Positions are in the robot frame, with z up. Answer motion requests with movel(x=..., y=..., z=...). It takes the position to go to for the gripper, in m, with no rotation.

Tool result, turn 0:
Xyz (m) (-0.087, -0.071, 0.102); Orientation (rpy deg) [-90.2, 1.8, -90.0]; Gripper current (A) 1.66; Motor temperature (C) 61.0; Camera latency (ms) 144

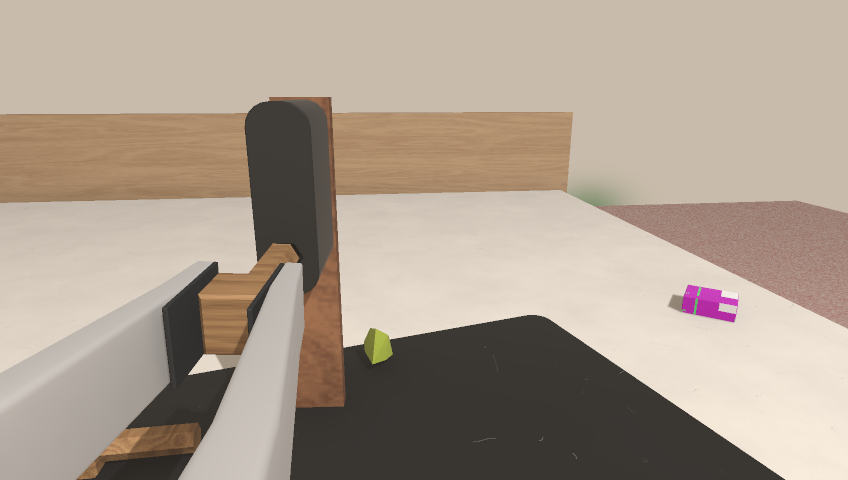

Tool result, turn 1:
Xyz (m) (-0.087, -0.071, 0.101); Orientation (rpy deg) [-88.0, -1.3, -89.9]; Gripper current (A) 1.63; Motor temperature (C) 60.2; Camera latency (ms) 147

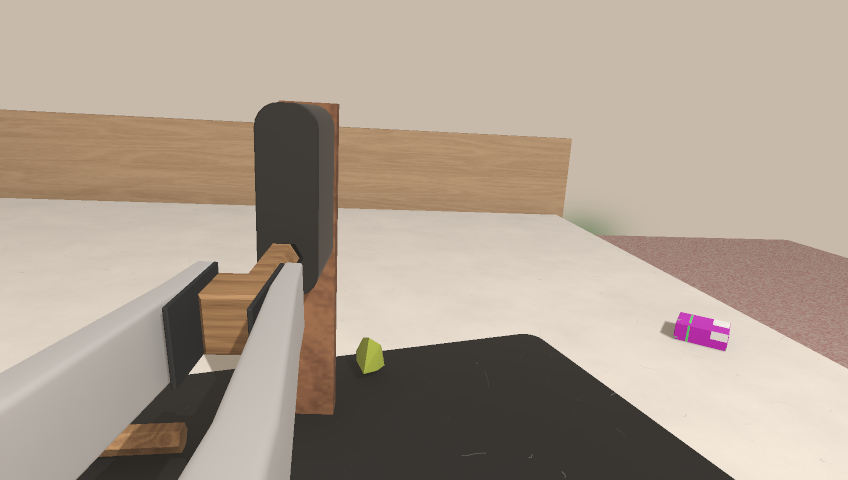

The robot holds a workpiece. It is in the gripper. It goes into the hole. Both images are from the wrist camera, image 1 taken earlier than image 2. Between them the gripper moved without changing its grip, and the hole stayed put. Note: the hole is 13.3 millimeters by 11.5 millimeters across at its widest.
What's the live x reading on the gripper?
-0.087
